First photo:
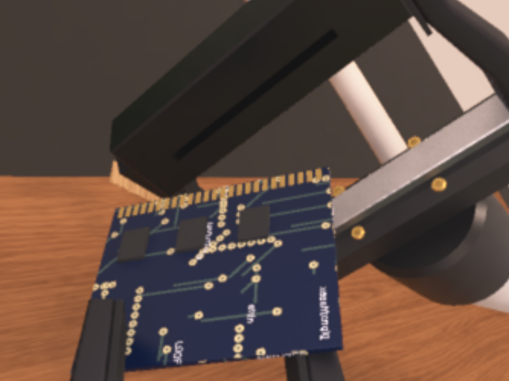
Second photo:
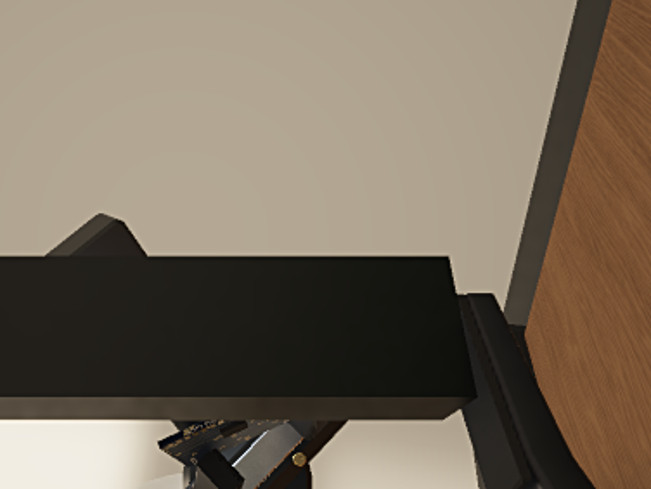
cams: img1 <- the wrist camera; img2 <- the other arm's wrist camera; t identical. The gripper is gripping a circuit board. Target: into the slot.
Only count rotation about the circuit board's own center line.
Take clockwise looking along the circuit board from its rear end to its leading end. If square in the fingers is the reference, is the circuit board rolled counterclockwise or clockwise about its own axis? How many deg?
21° counterclockwise
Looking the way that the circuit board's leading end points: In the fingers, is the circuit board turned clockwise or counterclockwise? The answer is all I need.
counterclockwise
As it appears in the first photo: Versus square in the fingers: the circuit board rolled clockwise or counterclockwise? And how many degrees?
21° counterclockwise
